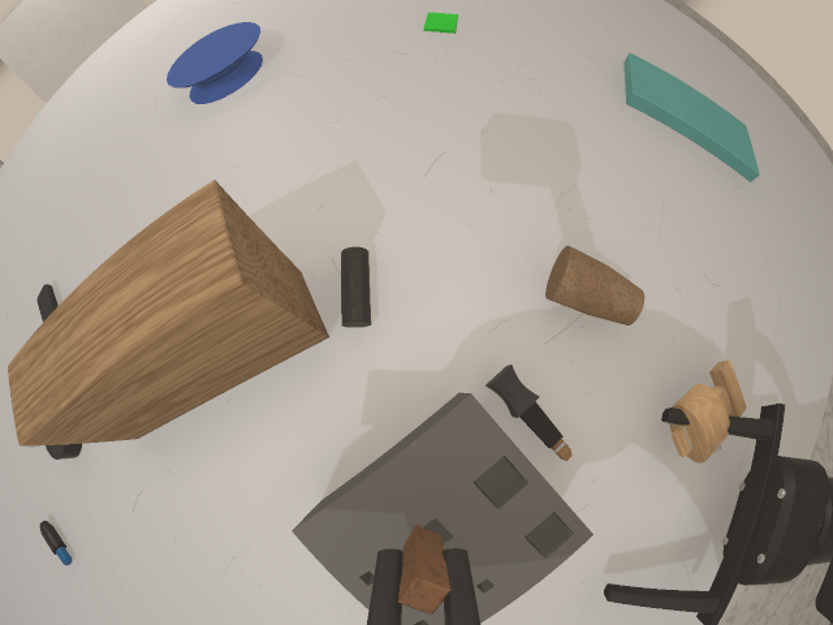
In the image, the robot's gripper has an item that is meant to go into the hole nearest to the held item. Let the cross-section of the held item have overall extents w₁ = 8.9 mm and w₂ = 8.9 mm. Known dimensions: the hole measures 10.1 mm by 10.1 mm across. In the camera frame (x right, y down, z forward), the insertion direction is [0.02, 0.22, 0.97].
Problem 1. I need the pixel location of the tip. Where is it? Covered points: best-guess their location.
(422, 540)
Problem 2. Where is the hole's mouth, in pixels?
(433, 536)
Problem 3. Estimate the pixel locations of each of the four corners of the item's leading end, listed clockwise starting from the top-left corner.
(417, 525), (438, 535), (427, 553), (405, 544)
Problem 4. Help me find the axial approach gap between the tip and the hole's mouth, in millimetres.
8.7 mm
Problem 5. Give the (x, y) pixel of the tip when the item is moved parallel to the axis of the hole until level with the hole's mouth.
(422, 530)
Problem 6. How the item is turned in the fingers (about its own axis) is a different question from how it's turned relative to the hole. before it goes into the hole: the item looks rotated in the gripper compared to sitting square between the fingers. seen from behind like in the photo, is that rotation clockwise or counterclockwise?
clockwise
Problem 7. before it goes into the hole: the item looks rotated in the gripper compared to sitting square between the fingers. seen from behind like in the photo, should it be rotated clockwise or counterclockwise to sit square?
counterclockwise
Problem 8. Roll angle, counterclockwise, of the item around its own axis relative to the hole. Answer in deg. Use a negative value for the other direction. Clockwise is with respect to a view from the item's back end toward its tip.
22.4
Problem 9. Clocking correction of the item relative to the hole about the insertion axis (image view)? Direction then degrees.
CW 22.4 deg
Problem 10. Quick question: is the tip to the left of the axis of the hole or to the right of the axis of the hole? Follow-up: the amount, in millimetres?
Left, 3.8 mm
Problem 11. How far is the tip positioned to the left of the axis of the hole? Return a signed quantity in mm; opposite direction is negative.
3.8
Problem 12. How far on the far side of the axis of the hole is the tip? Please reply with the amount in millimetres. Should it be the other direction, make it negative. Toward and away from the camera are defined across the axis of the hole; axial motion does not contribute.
-2.6
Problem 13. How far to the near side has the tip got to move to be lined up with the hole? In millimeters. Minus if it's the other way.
-2.6
